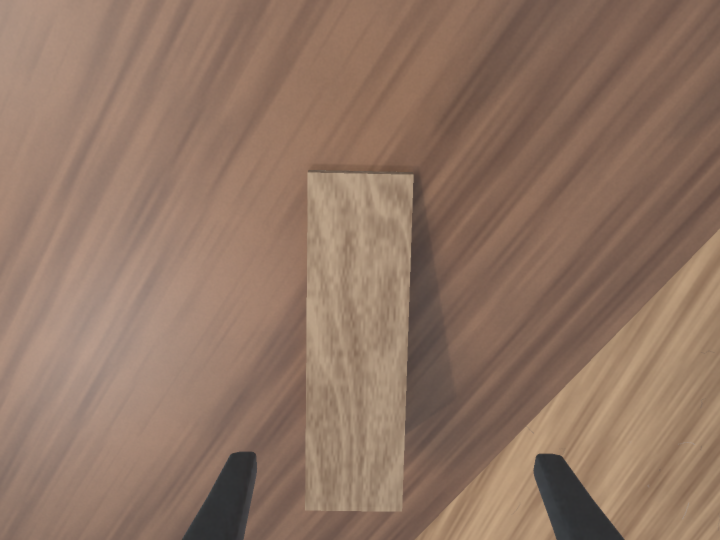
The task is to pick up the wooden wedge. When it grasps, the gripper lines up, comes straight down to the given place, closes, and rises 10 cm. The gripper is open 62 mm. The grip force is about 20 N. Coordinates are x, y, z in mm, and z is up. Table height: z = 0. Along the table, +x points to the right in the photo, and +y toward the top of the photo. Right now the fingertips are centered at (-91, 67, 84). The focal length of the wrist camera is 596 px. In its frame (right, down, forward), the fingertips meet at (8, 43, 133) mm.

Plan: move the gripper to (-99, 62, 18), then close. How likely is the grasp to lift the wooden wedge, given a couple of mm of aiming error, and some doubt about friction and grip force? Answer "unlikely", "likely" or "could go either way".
could go either way

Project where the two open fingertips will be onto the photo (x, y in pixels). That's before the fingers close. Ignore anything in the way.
(263, 329) and (453, 330)

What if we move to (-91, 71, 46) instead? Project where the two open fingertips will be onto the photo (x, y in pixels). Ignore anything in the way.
(275, 354) and (499, 356)

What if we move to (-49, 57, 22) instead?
(417, 348) and (608, 350)

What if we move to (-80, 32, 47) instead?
(319, 463) and (523, 465)

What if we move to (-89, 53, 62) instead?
(279, 445) and (512, 447)

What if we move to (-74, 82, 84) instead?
(333, 406) and (624, 408)

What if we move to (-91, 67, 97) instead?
(246, 509) and (552, 511)

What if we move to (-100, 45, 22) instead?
(261, 380) and (448, 382)
